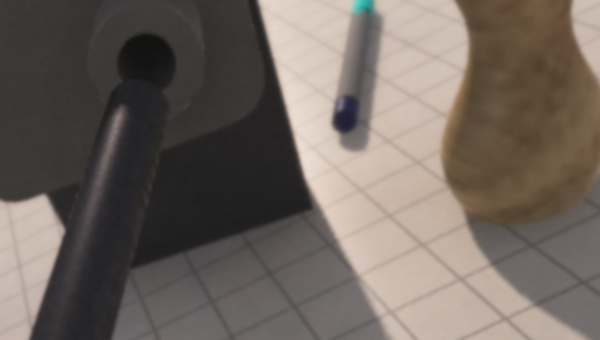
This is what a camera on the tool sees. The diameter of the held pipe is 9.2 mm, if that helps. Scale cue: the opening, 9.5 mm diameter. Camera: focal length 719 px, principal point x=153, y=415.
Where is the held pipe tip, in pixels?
x=139, y=108

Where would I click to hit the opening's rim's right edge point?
x=175, y=68

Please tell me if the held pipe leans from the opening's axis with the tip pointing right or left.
right

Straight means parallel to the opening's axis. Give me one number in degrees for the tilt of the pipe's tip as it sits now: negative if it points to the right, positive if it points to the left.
-8.4°

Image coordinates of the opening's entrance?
x=146, y=66

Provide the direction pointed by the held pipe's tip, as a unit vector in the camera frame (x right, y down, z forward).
[0.17, -0.84, 0.52]

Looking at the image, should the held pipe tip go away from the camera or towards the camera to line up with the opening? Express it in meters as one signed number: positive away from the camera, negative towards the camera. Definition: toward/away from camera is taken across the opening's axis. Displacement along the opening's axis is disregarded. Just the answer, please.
-0.0004

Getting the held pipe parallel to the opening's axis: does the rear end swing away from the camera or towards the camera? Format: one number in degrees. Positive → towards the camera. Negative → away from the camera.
13.3

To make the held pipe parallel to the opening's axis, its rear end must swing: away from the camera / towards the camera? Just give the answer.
towards

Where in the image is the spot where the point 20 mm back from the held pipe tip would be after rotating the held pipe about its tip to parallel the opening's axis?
x=135, y=174

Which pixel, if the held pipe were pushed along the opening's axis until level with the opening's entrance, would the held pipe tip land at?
x=141, y=68

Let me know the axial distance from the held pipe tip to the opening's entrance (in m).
0.0155
